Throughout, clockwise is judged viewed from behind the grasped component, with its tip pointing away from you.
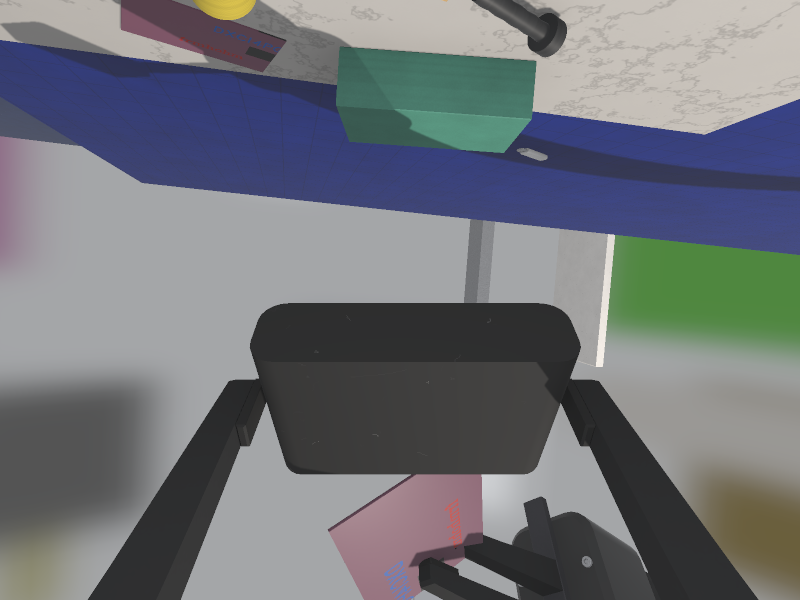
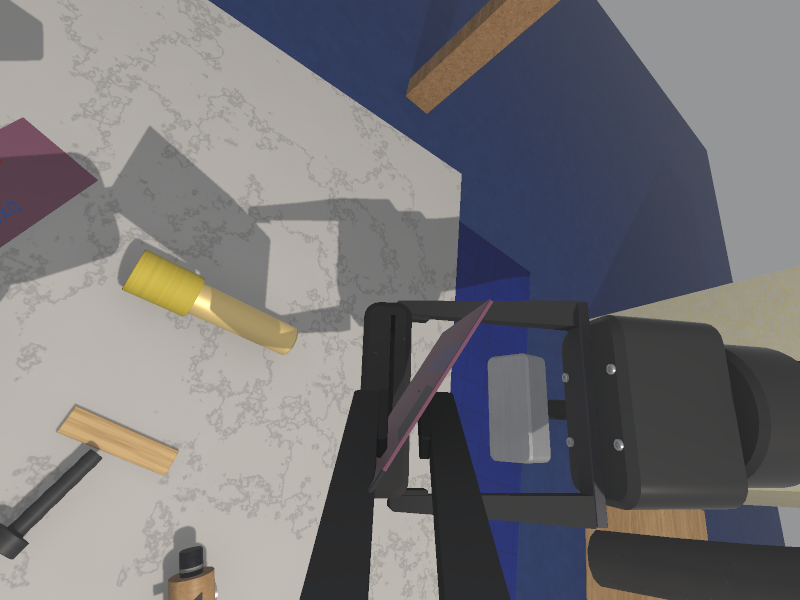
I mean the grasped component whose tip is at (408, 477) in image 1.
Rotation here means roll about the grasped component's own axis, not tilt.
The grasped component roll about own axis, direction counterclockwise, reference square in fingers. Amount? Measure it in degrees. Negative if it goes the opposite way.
-32

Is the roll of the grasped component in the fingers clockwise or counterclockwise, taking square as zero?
Clockwise

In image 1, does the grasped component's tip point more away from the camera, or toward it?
Toward
